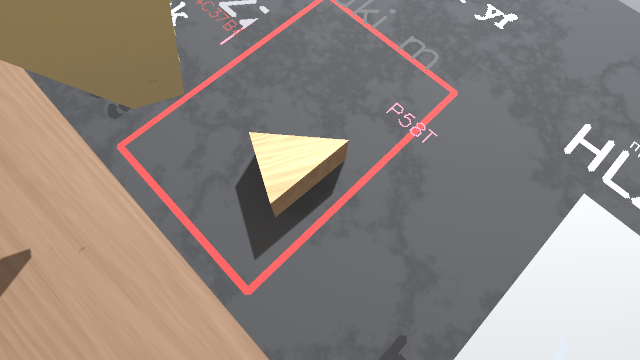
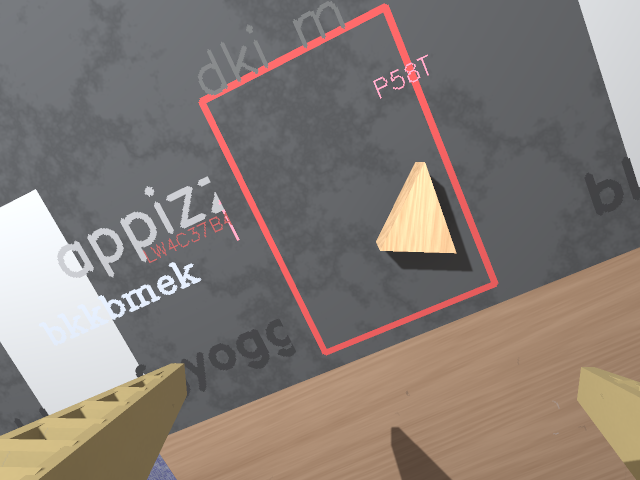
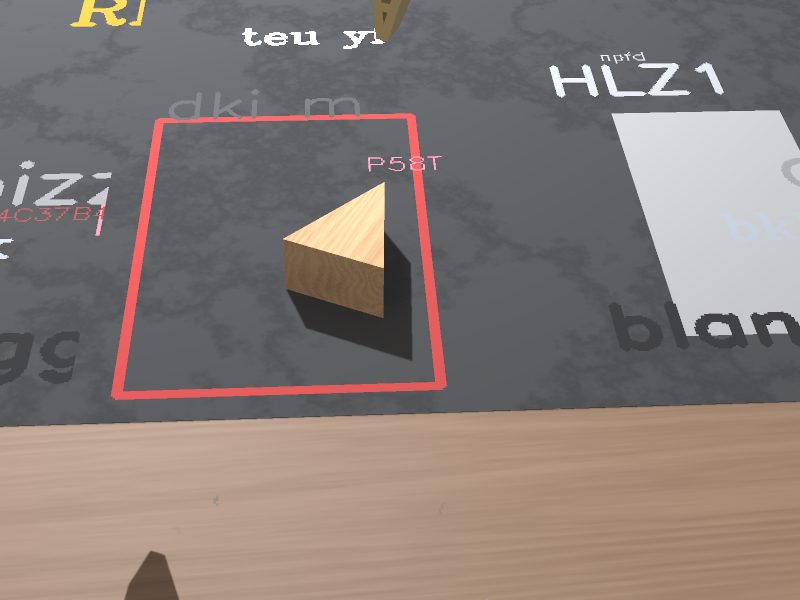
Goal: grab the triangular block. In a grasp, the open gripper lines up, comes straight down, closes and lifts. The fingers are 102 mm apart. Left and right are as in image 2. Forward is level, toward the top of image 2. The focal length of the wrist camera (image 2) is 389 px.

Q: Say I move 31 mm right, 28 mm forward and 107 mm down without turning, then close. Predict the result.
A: It's held firmly, and lifts cleanly.

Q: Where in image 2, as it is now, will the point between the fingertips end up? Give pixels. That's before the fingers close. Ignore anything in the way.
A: (419, 218)

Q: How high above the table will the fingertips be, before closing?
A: 11 mm
